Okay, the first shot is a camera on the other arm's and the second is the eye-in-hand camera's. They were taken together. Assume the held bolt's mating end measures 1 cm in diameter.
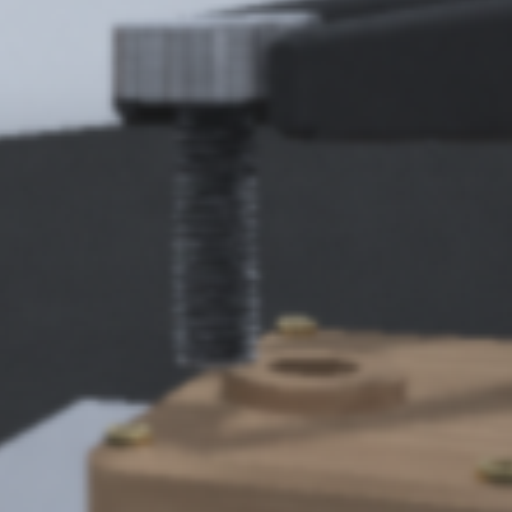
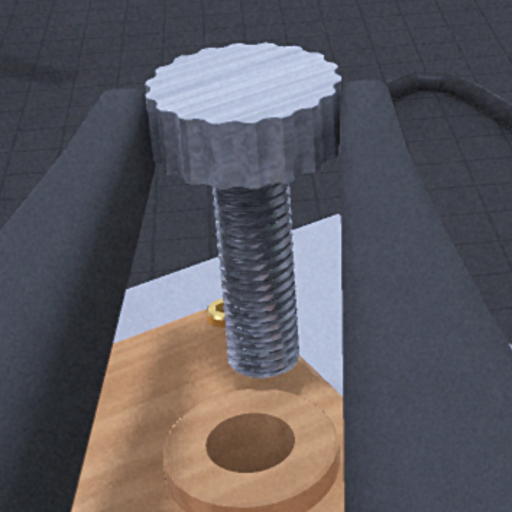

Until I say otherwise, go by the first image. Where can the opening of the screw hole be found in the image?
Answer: (313, 366)
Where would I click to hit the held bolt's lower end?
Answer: (216, 361)
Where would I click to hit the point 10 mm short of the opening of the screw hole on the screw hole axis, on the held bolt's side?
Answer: (313, 287)
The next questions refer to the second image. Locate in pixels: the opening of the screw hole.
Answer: (250, 442)
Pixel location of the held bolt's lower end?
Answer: (263, 358)
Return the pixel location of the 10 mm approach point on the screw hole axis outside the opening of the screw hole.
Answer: (245, 377)
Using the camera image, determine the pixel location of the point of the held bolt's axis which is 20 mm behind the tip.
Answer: (254, 230)
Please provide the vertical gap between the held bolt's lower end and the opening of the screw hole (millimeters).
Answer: 2
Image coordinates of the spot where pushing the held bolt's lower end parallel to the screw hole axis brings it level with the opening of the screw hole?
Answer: (265, 372)
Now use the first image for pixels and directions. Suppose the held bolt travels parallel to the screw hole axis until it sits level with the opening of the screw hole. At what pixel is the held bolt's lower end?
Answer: (216, 379)
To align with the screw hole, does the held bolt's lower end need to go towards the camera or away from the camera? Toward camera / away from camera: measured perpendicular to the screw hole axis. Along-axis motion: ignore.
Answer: away
